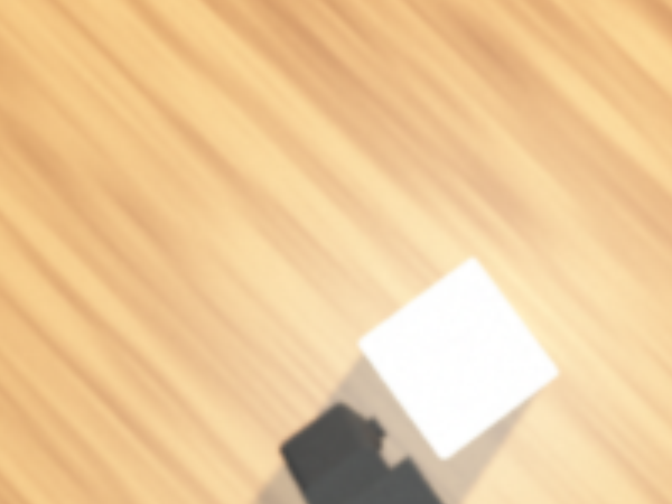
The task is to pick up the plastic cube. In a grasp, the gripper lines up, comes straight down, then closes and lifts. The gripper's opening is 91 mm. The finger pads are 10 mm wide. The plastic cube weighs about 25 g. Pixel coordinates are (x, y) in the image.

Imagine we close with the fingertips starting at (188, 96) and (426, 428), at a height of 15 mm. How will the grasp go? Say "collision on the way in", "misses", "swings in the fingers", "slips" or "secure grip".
collision on the way in
